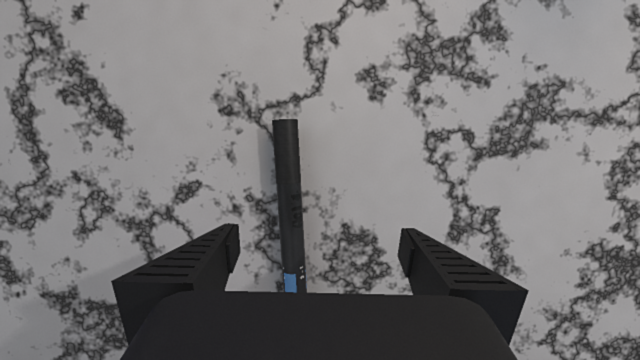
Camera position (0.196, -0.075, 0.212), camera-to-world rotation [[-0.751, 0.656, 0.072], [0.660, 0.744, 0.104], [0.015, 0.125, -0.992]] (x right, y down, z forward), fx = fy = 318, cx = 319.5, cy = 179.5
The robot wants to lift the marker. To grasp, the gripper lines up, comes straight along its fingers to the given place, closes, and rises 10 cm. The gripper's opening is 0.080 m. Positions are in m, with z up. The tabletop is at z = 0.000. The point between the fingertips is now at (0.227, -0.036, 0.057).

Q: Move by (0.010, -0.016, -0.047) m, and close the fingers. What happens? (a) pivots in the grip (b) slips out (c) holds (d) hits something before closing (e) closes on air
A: c

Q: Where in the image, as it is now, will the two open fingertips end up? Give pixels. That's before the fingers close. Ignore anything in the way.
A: (228, 207) and (352, 211)

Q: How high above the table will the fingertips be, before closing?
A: 0.011 m

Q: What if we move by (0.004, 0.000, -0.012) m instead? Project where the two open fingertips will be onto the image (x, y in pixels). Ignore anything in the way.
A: (239, 236) and (388, 239)
